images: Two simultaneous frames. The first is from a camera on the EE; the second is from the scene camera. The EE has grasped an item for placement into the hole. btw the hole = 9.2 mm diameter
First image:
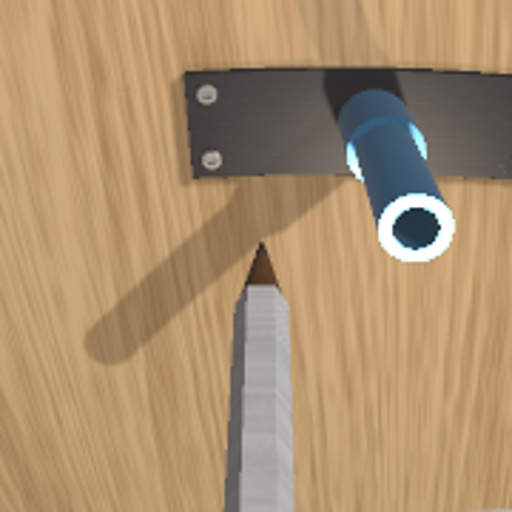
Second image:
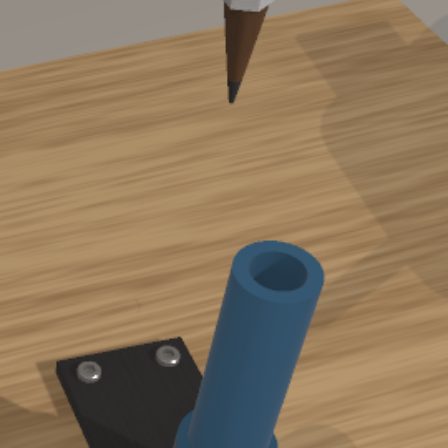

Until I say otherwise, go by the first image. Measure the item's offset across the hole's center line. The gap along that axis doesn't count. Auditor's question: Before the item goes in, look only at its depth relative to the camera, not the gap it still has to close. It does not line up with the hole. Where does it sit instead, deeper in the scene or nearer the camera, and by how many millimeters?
Nearer the camera, 8 mm
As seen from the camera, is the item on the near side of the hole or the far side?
near
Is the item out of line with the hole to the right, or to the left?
left
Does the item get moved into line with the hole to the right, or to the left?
right
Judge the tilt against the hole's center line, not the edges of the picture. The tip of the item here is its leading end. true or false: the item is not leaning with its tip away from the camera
true
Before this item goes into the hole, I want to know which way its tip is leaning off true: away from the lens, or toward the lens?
Toward the lens
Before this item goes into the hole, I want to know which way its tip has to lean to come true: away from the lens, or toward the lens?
Away from the lens
